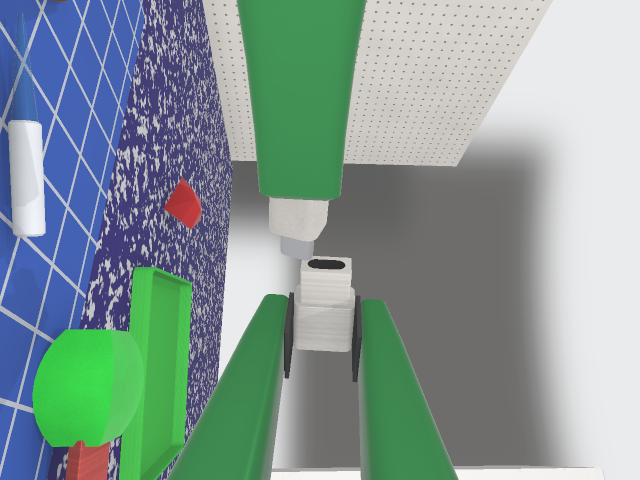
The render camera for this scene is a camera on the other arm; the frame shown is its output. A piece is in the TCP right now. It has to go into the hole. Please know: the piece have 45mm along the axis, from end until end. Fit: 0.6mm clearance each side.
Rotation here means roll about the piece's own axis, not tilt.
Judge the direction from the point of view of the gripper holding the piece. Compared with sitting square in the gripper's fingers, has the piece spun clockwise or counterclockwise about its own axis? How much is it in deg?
16 deg clockwise
